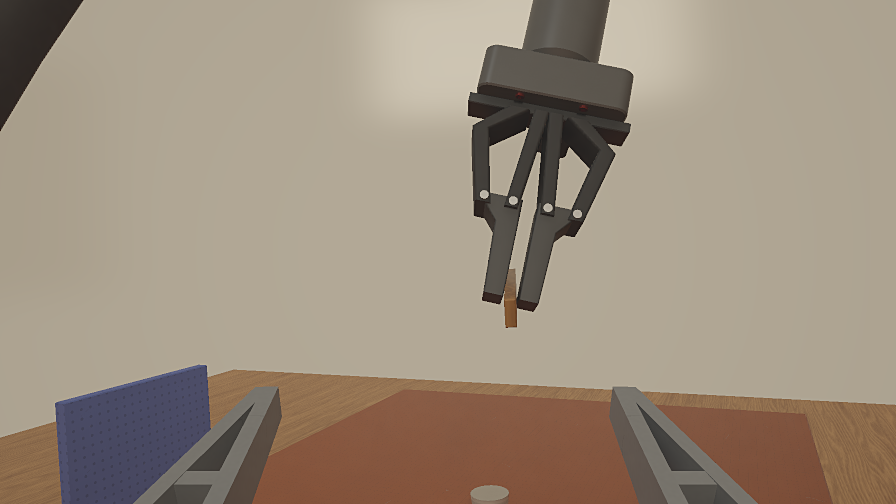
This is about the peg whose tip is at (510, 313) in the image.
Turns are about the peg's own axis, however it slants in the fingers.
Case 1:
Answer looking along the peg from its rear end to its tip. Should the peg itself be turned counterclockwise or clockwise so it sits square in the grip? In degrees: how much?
15 degrees counterclockwise
